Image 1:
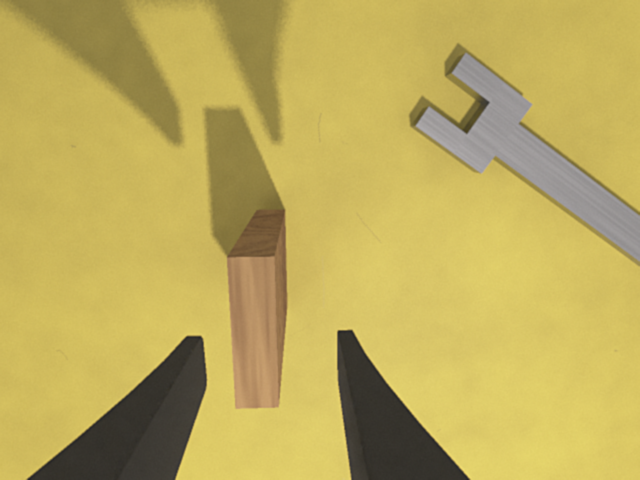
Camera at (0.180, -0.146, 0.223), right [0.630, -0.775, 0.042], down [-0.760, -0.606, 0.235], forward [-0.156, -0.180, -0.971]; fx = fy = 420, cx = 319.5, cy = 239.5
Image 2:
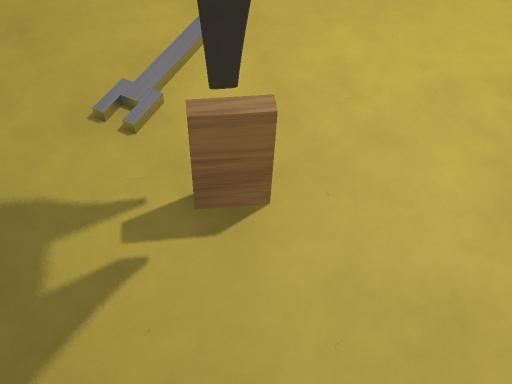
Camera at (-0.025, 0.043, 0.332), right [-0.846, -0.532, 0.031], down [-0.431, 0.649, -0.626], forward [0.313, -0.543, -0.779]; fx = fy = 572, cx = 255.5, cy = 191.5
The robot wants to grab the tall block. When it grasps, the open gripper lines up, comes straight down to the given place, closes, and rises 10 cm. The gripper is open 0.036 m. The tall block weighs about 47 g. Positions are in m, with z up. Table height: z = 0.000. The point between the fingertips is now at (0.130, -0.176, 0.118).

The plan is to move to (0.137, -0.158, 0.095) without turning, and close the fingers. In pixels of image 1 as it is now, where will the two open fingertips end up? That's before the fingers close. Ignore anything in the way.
(188, 275) and (303, 271)

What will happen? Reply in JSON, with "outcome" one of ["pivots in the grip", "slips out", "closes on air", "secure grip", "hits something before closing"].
{"outcome": "closes on air"}
